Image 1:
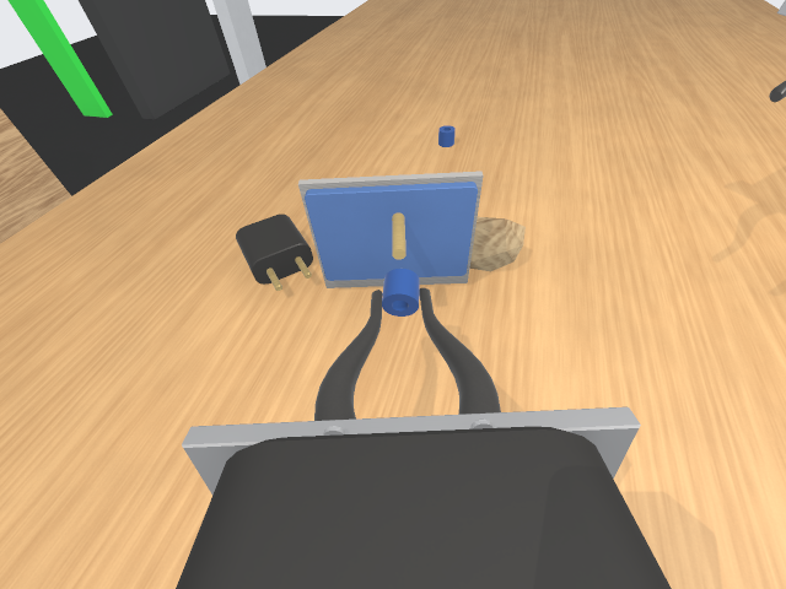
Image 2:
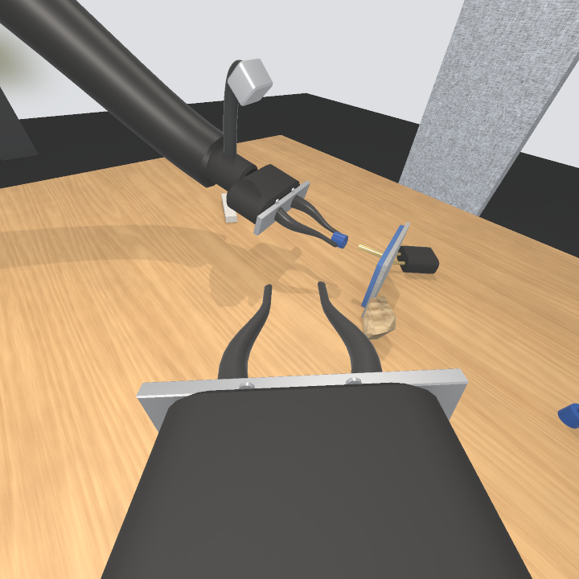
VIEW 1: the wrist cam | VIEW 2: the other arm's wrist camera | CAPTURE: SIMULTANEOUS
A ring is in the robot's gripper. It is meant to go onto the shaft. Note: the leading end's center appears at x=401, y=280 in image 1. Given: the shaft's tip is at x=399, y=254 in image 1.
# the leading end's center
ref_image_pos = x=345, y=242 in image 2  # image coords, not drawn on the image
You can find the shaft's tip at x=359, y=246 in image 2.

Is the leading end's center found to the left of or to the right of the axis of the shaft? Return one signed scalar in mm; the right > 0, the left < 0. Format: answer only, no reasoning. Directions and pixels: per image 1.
1.0

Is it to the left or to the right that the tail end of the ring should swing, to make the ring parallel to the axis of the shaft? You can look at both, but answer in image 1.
Right

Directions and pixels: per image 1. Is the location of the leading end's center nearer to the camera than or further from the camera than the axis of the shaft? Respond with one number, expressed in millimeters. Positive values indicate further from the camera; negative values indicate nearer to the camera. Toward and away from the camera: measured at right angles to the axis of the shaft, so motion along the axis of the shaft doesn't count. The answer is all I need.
0.9

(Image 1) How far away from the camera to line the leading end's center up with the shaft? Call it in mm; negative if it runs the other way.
-0.9
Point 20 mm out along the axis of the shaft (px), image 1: x=399, y=286
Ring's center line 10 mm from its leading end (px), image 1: x=400, y=298
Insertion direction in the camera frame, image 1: [0.00, -0.75, 0.66]
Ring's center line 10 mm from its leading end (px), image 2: x=336, y=239
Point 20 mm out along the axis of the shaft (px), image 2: x=341, y=239
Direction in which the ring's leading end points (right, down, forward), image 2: [0.82, 0.41, -0.41]
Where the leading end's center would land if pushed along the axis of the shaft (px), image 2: x=358, y=247
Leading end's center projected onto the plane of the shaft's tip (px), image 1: x=401, y=255
